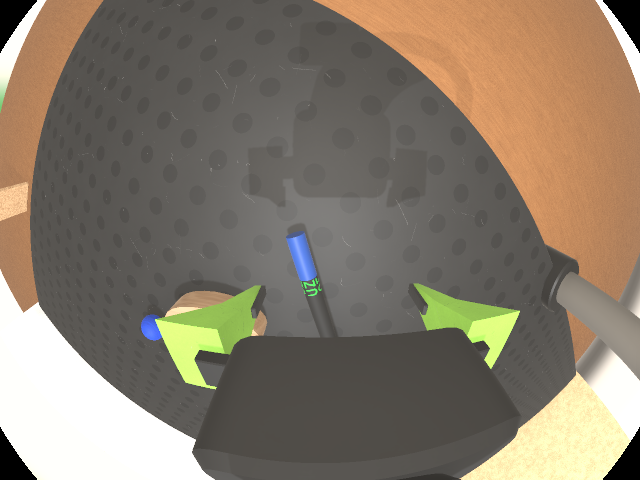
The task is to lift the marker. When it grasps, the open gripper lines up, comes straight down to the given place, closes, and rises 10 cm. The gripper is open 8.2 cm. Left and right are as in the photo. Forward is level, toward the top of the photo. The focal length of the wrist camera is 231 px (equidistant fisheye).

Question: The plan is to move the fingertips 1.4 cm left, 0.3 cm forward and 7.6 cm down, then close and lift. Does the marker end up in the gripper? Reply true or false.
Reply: true

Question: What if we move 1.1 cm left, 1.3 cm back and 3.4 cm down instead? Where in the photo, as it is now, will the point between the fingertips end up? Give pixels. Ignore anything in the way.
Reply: (319, 281)

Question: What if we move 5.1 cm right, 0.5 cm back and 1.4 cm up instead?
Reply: (430, 307)

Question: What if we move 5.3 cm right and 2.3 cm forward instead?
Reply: (432, 251)

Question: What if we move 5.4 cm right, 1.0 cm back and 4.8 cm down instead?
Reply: (401, 268)

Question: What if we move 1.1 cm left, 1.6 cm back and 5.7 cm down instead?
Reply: (319, 271)

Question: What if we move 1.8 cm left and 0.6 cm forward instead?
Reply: (306, 280)

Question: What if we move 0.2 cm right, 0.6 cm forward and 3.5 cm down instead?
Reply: (338, 256)
